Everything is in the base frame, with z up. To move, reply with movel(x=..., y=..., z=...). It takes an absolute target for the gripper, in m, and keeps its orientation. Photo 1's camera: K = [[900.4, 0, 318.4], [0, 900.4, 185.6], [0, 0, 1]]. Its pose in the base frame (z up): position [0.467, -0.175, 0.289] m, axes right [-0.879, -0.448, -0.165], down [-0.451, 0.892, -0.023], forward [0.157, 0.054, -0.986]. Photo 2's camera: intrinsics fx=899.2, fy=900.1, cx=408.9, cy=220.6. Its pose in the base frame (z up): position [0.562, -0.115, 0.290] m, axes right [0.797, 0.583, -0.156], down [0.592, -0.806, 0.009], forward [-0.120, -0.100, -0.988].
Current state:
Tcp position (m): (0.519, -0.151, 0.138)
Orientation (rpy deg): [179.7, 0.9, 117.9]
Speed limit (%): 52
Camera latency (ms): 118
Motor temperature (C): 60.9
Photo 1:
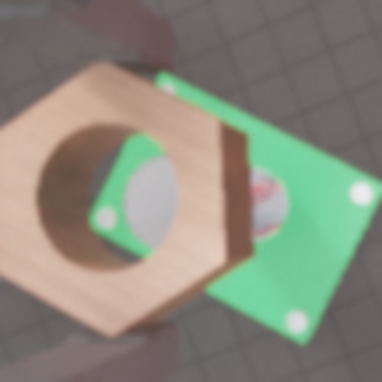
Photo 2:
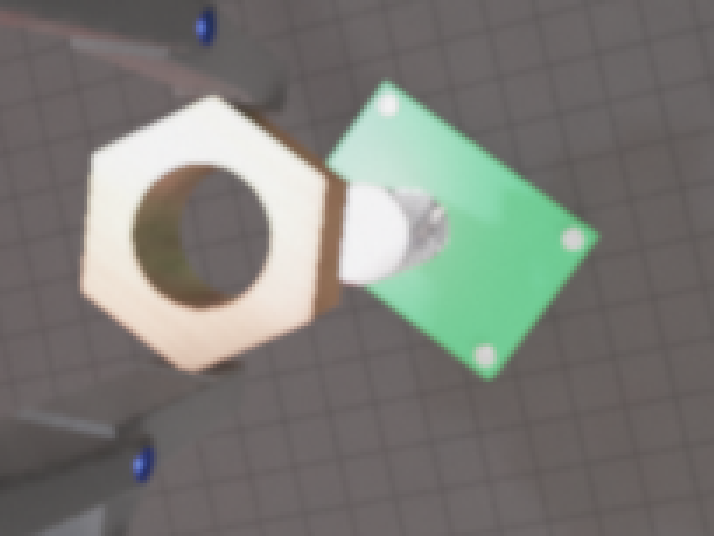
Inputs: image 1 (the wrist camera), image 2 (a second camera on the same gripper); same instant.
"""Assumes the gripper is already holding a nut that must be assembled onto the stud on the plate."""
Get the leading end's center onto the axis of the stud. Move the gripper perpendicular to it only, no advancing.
movel(x=0.530, y=-0.145, z=0.138)
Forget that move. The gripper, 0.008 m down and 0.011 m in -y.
movel(x=0.519, y=-0.162, z=0.130)
